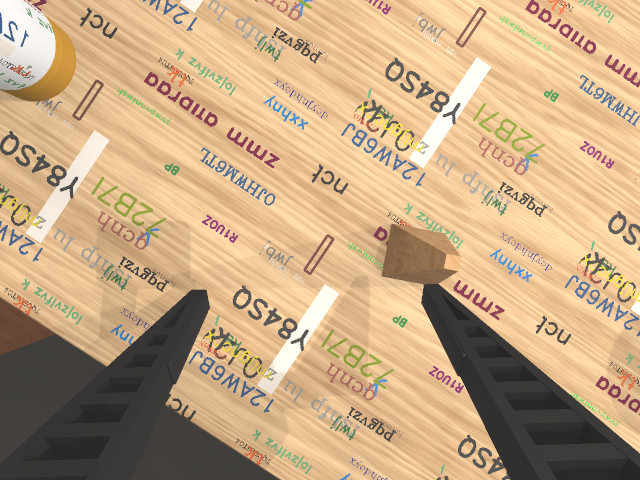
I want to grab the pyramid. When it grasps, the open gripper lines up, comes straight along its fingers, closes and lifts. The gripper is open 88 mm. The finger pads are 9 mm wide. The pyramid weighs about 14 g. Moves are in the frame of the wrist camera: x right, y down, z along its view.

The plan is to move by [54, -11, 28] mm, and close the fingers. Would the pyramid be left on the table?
No.

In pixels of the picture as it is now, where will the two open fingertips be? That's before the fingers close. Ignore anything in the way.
[337, 266] and [514, 262]

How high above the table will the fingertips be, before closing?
29 mm

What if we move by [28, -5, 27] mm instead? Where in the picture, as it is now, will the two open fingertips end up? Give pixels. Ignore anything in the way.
[285, 277] and [462, 273]

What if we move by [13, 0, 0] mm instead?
[239, 298] and [453, 293]
